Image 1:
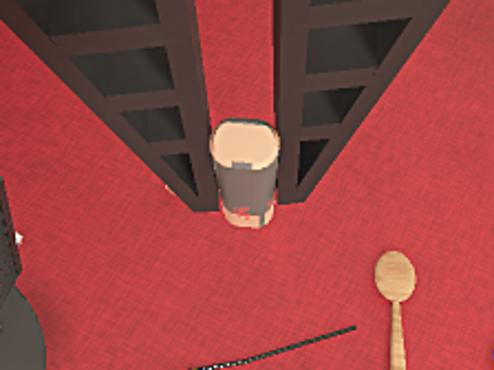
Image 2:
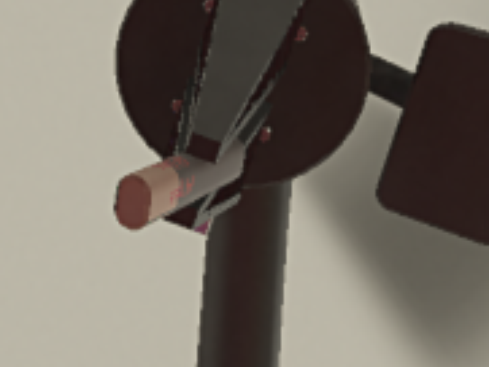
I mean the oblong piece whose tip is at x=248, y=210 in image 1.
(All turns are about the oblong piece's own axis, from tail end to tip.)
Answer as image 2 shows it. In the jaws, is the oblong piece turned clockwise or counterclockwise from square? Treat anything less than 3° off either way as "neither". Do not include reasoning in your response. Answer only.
counterclockwise
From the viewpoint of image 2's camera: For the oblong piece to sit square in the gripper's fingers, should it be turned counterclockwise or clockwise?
clockwise
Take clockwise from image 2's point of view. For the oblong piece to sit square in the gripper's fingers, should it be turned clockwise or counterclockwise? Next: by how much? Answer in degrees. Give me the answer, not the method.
11° clockwise
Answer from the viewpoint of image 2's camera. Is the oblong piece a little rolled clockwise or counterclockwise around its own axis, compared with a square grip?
counterclockwise
